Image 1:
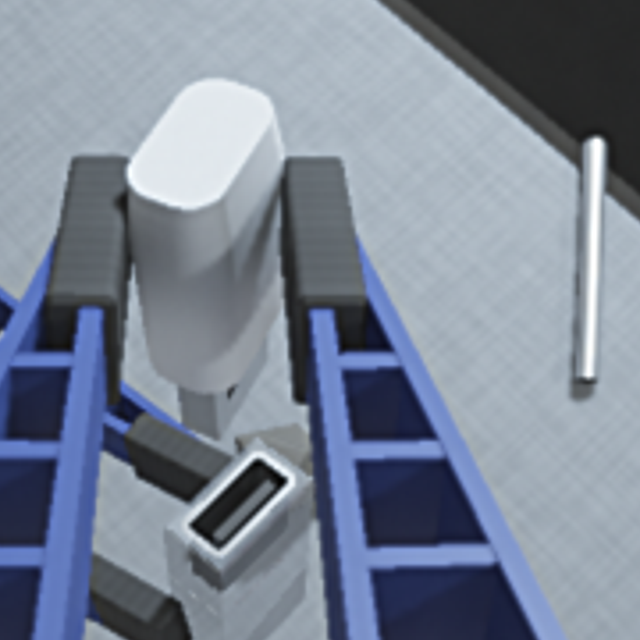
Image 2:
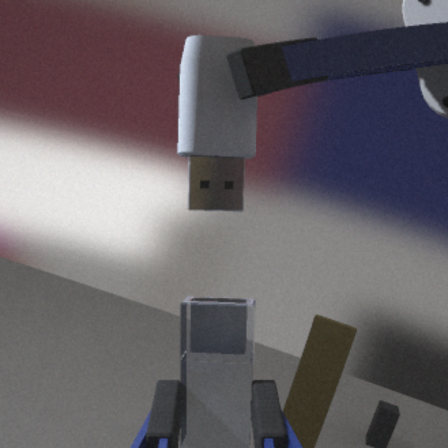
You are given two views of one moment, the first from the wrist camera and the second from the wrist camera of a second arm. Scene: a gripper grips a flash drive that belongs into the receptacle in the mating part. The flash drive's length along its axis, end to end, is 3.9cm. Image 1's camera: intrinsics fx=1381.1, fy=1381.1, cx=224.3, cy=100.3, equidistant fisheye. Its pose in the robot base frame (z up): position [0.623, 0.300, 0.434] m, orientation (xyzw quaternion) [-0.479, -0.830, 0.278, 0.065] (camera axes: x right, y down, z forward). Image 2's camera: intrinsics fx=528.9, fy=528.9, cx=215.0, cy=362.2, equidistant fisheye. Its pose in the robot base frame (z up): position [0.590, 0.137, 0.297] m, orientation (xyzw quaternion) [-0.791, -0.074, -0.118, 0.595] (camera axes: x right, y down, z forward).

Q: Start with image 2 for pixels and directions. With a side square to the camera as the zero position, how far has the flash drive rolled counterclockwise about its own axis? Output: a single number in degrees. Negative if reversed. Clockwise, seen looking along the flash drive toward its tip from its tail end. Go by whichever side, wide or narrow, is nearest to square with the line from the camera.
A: +8

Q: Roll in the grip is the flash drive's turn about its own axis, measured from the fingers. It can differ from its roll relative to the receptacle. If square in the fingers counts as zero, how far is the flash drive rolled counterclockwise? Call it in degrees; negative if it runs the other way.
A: -27

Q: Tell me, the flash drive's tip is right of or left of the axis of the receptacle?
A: left

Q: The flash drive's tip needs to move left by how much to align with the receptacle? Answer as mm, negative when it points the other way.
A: -1.4

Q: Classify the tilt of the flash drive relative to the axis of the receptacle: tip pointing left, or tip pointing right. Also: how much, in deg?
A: left, 1°

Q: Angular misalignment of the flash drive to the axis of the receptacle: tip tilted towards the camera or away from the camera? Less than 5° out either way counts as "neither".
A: neither

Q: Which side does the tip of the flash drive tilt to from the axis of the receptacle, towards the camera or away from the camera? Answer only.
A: away

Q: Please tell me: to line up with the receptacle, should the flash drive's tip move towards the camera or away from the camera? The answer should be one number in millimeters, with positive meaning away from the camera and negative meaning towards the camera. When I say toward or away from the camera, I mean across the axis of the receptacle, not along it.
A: +2.4

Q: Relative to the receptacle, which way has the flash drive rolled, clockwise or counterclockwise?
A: counterclockwise
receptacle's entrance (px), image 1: (239, 503)
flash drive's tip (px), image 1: (226, 392)
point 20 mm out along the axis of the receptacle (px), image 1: (237, 414)
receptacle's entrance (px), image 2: (219, 300)
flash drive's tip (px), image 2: (214, 210)
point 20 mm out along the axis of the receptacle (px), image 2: (220, 213)
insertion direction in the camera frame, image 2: [-0.02, 0.96, 0.28]
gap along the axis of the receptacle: 20.5 mm
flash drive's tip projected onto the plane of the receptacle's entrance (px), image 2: (213, 301)
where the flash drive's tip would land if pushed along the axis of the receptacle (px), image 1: (229, 484)
